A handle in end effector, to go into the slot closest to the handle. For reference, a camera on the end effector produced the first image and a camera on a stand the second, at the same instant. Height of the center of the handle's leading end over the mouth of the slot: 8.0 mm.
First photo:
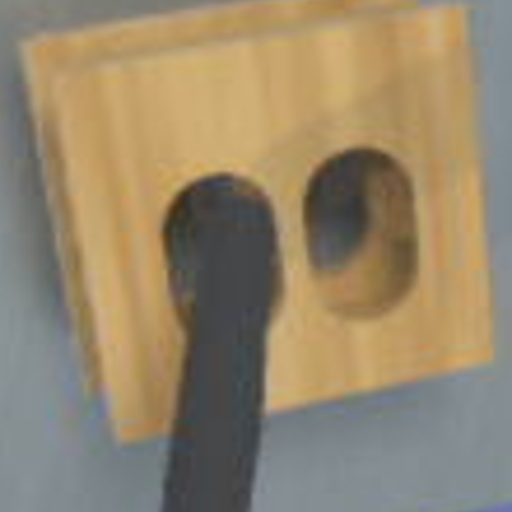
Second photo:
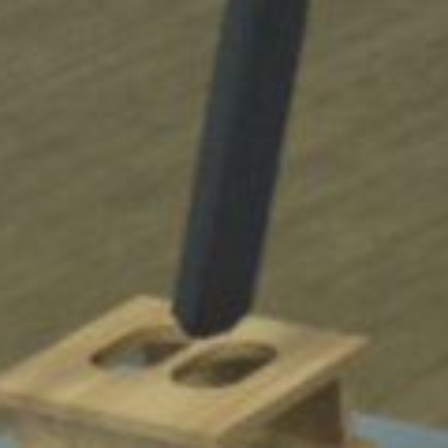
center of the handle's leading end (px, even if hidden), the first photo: (234, 250)
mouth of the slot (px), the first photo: (224, 263)
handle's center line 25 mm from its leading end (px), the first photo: (226, 324)
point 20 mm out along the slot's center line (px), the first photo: (268, 311)
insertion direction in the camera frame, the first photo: [-0.33, -0.44, 0.83]
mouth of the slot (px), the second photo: (223, 364)
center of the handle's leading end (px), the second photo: (207, 329)
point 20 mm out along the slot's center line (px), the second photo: (213, 256)
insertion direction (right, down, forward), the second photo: [0.14, 0.91, 0.38]
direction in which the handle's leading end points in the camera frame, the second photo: [-0.08, 0.83, 0.55]
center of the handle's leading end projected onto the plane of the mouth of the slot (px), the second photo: (212, 372)
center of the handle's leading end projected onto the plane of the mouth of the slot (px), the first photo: (217, 232)
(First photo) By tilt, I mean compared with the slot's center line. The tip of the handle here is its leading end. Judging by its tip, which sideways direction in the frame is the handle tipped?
Right
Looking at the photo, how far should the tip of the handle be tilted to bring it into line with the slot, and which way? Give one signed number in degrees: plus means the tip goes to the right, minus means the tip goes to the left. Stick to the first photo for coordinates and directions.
-17°
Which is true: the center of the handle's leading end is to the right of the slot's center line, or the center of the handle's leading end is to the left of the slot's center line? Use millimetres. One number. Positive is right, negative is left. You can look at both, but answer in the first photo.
-0.6
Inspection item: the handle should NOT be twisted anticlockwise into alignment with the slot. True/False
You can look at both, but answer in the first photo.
False
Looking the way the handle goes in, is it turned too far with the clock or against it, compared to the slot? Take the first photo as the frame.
With it
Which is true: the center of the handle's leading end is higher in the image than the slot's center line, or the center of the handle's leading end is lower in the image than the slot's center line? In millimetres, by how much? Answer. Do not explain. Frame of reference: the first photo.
3.8 mm higher
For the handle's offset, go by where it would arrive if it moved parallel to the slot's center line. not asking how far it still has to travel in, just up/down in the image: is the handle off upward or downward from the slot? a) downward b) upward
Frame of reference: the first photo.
b
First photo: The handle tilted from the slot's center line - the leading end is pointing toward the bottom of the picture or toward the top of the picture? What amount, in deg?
2° up
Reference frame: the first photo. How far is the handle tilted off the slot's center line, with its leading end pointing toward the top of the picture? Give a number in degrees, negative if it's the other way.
2
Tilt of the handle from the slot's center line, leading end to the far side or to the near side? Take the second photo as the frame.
far side
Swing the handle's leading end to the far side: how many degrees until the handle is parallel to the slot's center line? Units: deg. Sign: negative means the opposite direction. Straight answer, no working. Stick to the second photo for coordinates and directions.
-10
